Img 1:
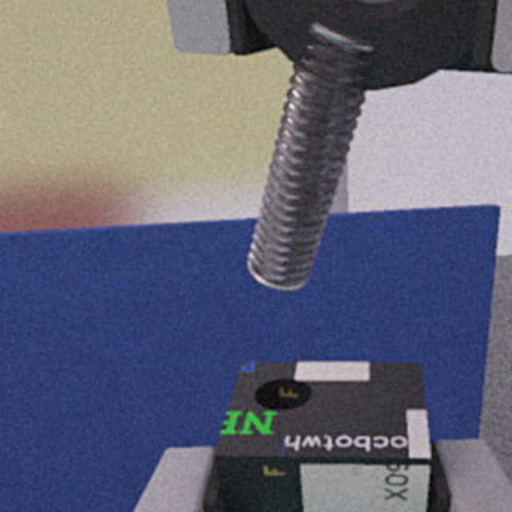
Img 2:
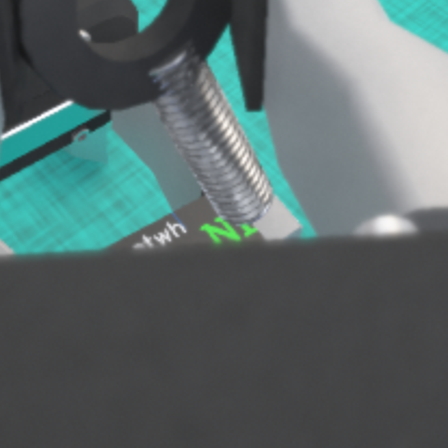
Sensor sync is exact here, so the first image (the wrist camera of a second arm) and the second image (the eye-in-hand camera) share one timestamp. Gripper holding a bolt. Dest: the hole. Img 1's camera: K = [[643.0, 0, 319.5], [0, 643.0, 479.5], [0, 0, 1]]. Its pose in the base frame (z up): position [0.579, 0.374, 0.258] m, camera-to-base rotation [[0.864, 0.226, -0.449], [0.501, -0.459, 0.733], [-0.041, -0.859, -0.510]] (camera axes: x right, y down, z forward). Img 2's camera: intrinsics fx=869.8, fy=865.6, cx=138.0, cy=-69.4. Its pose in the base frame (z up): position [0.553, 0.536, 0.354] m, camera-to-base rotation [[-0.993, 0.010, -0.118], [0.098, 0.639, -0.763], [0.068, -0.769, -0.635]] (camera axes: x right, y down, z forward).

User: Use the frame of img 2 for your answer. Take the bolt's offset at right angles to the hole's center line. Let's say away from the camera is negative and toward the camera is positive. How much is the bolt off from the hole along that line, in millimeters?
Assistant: +2.0 mm

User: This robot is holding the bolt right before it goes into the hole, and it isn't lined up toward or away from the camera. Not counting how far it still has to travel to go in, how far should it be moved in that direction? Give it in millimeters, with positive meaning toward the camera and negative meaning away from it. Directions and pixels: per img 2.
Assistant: -2.0 mm

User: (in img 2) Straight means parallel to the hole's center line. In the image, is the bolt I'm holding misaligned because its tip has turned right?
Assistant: Yes

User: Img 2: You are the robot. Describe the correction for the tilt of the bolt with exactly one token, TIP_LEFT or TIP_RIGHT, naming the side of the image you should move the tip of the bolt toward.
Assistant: TIP_LEFT

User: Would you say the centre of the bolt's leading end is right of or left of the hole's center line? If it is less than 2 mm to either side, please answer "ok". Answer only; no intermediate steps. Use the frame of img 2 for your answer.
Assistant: ok

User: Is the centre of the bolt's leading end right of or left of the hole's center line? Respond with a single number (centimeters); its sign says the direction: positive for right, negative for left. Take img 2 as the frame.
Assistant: 0.10

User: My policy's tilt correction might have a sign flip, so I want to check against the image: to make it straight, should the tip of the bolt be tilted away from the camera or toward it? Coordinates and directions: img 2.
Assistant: The tip should be tilted toward the camera.

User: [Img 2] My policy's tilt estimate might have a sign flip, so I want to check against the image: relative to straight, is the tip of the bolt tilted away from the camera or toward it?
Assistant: The tip is tilted away from the camera.
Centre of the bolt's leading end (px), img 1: (277, 272)
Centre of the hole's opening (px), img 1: (283, 394)
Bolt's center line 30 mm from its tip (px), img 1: (333, 68)
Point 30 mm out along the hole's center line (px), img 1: (267, 220)
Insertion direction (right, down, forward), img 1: [0.04, 0.76, 0.65]
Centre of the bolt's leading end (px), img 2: (245, 200)
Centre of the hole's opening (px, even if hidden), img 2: (236, 275)
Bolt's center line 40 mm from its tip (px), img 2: (144, 19)
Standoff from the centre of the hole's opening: 2.13 cm
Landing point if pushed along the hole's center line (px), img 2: (241, 286)
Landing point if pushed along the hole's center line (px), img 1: (287, 387)

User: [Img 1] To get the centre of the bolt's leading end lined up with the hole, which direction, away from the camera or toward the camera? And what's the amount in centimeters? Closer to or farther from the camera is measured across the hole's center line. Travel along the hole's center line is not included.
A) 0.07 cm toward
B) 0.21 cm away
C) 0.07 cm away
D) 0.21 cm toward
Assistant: D

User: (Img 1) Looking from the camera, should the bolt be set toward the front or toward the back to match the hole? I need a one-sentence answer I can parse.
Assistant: It should be set toward the front.
